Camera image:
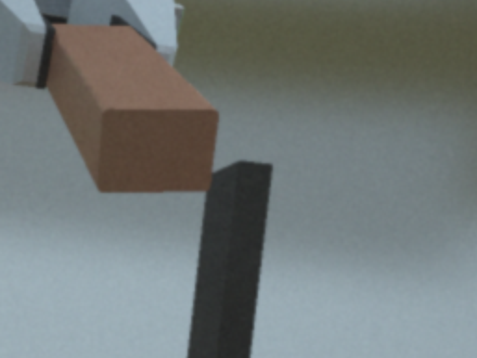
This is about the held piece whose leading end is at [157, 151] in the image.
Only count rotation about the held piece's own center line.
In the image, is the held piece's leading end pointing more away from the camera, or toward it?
toward

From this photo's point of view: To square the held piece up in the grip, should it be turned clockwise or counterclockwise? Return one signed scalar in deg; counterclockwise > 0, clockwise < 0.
-8

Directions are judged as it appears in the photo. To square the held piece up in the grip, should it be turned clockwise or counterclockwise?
clockwise

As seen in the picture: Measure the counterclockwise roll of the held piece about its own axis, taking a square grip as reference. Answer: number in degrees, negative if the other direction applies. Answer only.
8

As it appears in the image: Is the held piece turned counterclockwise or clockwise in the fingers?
counterclockwise
